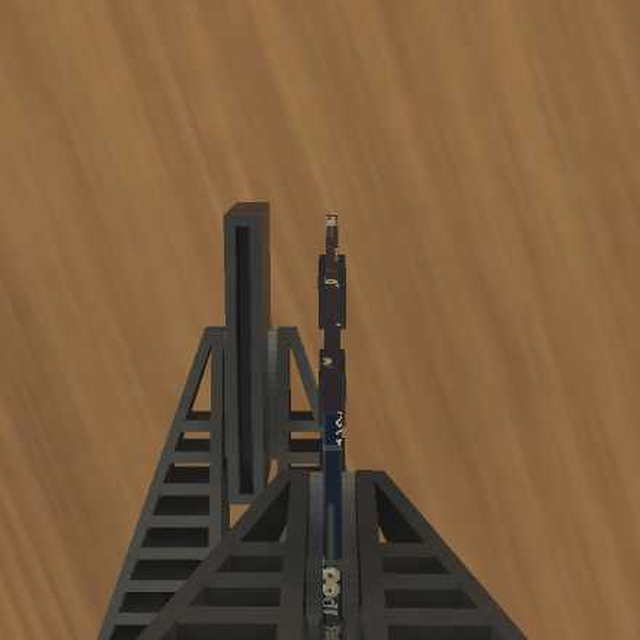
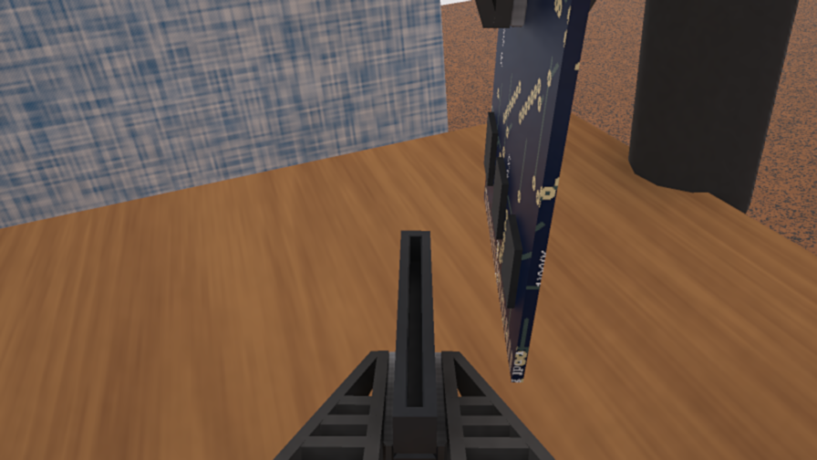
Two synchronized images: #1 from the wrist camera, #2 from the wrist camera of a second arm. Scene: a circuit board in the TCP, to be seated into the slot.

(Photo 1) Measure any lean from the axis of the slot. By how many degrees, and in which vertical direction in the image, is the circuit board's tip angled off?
9° up

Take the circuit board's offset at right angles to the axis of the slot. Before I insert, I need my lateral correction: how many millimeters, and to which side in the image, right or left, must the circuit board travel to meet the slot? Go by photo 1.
14 mm, left

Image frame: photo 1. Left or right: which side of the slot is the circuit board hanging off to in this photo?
right

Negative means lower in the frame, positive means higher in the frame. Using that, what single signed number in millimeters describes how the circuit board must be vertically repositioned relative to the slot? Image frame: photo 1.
-3 mm

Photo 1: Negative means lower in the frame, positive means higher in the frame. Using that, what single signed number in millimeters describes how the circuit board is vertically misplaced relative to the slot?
+3 mm
